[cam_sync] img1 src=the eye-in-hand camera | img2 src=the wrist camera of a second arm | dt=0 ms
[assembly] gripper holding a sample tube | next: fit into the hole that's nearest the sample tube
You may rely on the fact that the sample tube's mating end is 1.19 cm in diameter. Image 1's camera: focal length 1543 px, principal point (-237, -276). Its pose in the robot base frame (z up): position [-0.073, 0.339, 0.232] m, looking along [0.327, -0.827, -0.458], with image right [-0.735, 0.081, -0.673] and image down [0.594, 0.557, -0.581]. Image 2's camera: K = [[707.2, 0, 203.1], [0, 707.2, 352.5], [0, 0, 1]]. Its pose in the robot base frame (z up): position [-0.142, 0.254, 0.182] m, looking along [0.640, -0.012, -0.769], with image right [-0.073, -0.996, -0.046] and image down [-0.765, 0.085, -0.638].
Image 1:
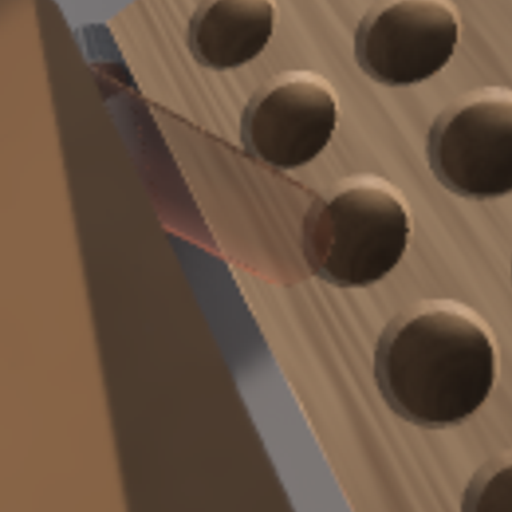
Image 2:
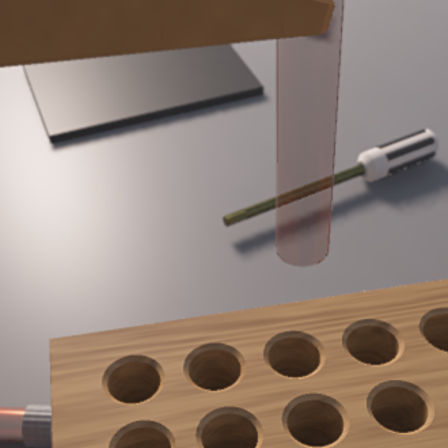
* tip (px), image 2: (302, 253)
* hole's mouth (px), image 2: (294, 354)
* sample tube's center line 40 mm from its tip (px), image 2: (307, 75)
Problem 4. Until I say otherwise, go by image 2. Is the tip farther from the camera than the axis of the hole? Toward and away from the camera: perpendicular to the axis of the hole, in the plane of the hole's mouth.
no
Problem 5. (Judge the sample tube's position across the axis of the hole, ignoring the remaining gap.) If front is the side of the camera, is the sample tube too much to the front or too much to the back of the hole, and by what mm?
Too much to the front, 1.0 mm.
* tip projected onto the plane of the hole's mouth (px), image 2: (293, 356)
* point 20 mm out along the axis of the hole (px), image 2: (298, 302)
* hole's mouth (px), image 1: (435, 362)
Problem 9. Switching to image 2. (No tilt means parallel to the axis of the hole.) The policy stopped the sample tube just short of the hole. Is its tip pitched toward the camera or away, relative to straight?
Its tip is pitched toward the camera.
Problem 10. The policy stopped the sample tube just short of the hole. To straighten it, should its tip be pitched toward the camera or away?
Its tip should be pitched away from the camera.
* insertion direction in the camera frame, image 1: [0.67, 0.58, 0.46]
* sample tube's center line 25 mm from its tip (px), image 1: (150, 160)
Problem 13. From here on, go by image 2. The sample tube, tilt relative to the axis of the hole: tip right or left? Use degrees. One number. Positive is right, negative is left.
2
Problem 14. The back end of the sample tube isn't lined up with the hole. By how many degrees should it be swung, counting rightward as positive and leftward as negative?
+2°
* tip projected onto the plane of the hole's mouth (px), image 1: (442, 361)
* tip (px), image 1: (294, 237)
